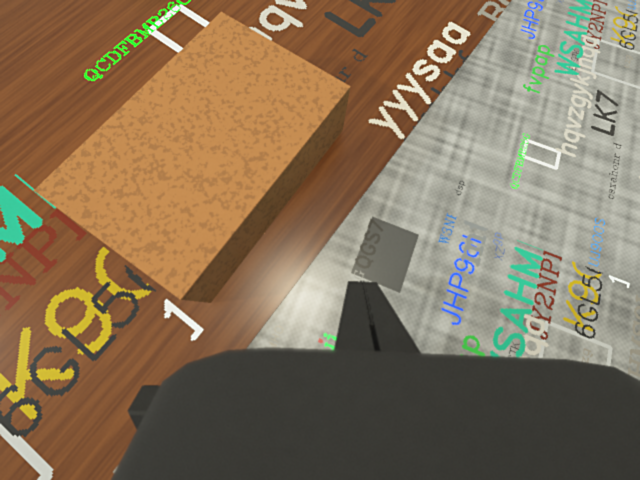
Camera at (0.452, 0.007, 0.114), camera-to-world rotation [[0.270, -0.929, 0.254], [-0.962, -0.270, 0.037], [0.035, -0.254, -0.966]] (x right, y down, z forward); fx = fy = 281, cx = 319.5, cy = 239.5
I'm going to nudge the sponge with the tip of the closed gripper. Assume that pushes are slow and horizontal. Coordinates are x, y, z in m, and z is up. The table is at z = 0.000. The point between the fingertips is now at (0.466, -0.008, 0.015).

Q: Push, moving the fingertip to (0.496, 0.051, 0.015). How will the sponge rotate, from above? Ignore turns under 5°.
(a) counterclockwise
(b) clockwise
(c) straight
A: c
